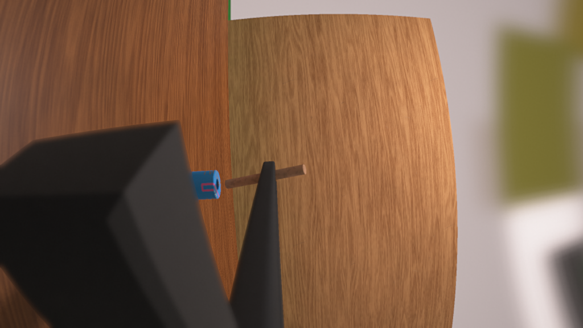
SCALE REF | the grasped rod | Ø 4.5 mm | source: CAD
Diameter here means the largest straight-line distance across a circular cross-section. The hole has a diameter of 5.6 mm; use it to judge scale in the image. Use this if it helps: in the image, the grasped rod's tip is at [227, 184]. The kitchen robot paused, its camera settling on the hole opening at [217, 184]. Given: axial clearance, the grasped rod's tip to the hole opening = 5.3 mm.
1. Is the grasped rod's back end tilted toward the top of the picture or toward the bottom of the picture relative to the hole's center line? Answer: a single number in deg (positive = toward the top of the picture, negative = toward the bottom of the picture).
7
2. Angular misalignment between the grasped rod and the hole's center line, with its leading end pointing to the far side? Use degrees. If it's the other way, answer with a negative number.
20
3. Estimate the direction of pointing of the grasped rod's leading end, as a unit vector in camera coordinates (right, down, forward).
[-0.92, 0.19, 0.34]
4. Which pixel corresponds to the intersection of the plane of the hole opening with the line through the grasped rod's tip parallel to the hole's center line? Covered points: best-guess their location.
[216, 185]
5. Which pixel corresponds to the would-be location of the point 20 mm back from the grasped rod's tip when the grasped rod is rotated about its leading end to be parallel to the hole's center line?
[267, 182]
